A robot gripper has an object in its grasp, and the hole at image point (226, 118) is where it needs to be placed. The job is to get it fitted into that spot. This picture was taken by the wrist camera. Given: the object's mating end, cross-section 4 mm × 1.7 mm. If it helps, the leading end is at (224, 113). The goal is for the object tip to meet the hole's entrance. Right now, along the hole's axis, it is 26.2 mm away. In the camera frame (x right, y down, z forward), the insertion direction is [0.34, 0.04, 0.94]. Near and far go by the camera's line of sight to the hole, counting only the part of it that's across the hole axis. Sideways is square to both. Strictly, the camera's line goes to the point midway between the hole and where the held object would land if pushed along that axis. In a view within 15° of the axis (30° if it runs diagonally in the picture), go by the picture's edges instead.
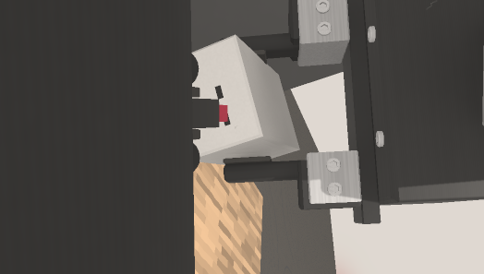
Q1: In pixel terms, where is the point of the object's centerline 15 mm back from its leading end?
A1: (202, 113)

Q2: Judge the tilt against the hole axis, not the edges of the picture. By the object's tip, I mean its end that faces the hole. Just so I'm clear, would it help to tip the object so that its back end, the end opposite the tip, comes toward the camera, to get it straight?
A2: No

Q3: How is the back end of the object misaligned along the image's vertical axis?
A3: Tilted down

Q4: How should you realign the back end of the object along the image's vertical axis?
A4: Tilt it up

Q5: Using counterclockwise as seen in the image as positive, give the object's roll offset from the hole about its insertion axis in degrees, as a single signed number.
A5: -18

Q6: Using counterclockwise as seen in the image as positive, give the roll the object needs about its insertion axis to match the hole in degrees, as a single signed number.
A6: 18

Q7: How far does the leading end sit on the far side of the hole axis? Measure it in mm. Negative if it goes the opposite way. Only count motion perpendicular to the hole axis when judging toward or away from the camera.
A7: -10.0
